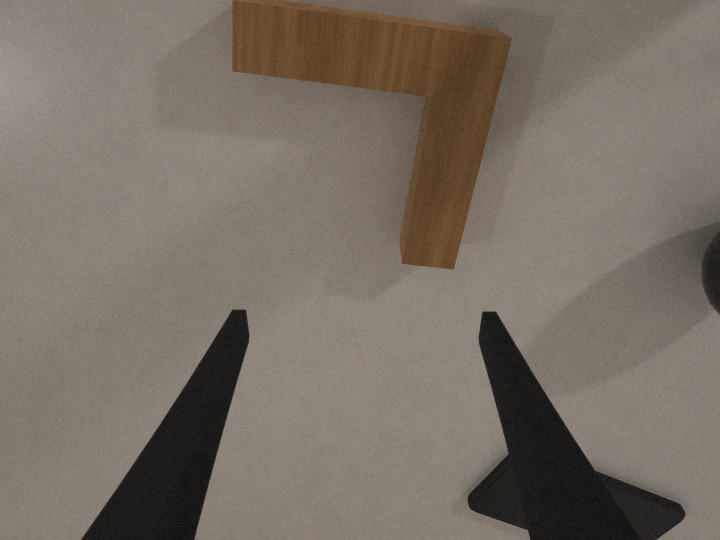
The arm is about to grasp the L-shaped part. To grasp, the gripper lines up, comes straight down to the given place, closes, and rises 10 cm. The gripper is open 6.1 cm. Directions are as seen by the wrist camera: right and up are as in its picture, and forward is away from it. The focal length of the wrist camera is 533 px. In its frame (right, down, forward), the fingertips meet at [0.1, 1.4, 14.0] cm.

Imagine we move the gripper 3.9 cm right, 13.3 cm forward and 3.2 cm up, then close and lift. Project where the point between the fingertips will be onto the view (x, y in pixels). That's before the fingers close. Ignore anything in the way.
[438, 235]

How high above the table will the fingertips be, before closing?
1.2 cm

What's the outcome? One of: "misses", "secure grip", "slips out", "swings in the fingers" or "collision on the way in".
secure grip

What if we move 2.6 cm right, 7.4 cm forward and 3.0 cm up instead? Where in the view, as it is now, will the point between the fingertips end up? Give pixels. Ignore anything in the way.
[428, 229]

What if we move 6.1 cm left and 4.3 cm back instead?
[29, 348]
